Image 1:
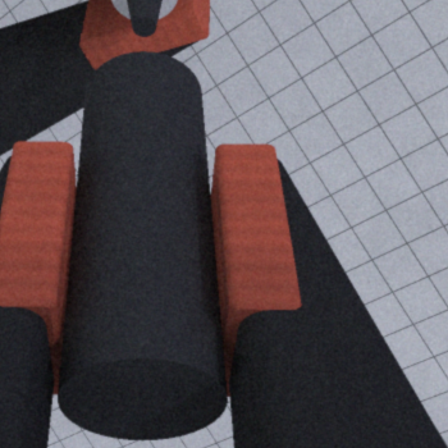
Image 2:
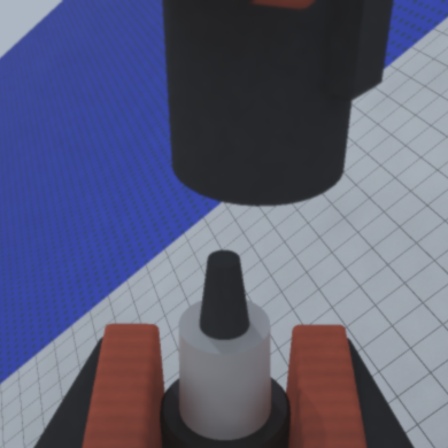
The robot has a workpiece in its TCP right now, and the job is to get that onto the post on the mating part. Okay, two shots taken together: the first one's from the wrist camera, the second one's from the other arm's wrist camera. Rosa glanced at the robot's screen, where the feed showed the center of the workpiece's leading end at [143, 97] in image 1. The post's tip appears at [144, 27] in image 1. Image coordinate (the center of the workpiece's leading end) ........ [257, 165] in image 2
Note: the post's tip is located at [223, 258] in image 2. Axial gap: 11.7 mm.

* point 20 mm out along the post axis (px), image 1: [143, 117]
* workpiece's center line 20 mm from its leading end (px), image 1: [143, 203]
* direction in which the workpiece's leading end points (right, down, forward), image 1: [0.00, -0.69, 0.72]
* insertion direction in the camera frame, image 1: [0.01, -0.69, 0.72]
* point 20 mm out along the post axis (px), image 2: [221, 72]
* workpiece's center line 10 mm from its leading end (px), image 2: [260, 58]
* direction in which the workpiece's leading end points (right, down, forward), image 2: [-0.01, 0.77, 0.64]
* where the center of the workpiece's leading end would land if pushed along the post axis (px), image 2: [255, 266]
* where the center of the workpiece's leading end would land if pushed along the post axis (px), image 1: [144, 47]
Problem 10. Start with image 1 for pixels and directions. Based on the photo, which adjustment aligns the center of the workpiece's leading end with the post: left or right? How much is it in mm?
0.0 mm
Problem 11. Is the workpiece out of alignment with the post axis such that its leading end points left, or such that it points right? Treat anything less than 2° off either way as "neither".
neither
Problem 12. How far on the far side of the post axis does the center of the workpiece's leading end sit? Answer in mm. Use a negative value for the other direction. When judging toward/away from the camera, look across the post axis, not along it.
3.7
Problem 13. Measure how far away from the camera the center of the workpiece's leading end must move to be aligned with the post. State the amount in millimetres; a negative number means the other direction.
-3.7
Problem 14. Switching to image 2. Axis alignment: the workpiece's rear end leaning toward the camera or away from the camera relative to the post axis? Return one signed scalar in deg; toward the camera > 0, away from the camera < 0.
0
